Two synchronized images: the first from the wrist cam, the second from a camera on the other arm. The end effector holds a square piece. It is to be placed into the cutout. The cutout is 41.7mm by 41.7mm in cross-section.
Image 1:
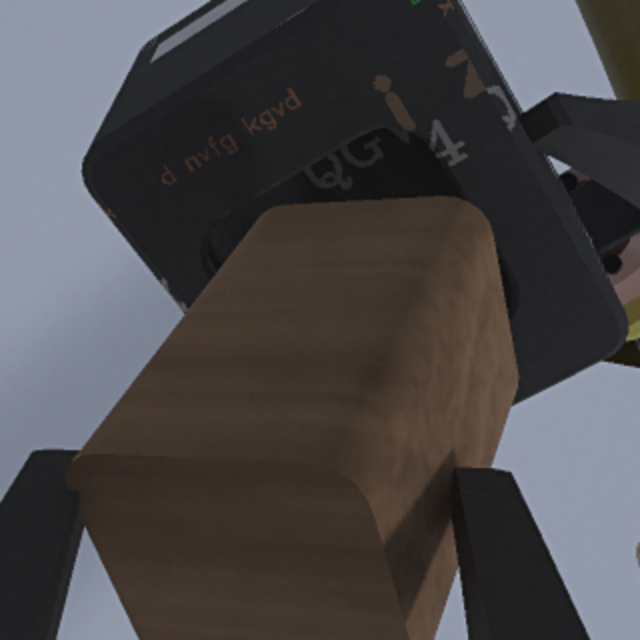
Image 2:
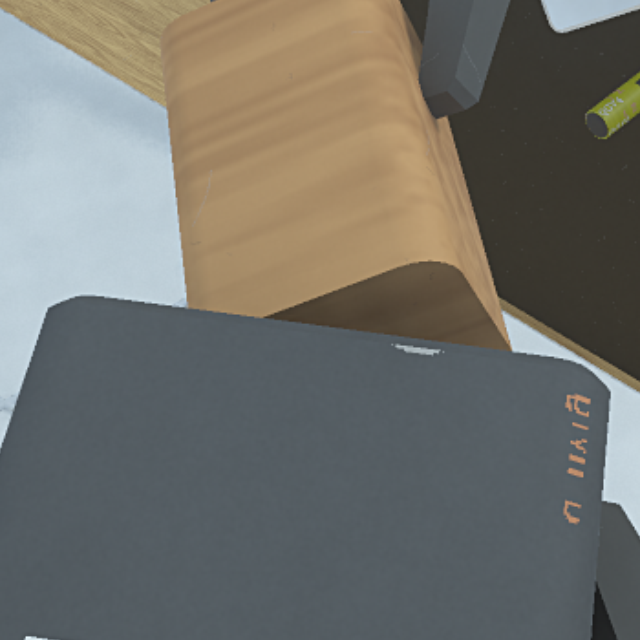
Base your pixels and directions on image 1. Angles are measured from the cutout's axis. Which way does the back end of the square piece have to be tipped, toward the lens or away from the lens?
Toward the lens
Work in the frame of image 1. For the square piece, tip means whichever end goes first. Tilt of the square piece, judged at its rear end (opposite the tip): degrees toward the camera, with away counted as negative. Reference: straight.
-5°
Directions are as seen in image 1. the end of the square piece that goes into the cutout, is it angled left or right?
right
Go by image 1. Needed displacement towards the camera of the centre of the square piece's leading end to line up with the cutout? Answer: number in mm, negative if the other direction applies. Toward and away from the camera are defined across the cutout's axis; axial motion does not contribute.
0.4
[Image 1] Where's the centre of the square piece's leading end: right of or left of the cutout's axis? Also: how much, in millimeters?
right, 3.6 mm
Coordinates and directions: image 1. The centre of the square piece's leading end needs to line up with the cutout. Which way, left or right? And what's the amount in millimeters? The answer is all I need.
left, 3.6 mm
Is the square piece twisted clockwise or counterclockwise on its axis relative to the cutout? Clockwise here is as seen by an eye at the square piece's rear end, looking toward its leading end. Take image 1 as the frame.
clockwise
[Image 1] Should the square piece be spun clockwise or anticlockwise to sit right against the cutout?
anticlockwise
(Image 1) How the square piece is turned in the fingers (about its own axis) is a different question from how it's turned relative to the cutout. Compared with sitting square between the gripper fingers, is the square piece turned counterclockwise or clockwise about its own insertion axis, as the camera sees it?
Counterclockwise
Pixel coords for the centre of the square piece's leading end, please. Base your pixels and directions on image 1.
[387, 309]
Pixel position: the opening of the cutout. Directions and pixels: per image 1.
[362, 277]
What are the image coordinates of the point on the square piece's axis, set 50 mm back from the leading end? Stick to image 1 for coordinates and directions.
[271, 529]
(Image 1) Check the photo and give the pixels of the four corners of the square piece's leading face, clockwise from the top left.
[245, 207], [485, 193], [524, 407], [306, 403]
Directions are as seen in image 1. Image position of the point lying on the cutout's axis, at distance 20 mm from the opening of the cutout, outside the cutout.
[366, 336]
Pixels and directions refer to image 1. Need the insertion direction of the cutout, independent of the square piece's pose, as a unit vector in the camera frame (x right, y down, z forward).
[-0.03, -0.50, 0.87]
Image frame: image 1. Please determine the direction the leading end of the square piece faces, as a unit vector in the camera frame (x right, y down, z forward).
[0.31, -0.57, 0.76]
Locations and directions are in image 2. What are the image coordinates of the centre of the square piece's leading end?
[363, 360]
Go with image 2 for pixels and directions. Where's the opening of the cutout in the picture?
[329, 433]
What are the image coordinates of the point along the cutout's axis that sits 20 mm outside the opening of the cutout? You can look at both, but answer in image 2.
[354, 308]
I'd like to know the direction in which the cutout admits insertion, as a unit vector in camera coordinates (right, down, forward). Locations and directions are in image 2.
[-0.16, 0.90, -0.41]
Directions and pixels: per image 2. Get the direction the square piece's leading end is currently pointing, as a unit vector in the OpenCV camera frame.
[0.19, 0.86, -0.48]
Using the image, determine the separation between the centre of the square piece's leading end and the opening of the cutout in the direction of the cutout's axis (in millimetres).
11.0 mm
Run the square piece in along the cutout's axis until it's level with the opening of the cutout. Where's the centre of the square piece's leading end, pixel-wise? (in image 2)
[349, 431]
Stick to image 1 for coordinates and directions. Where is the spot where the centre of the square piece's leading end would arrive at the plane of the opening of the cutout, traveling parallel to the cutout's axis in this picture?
[383, 277]
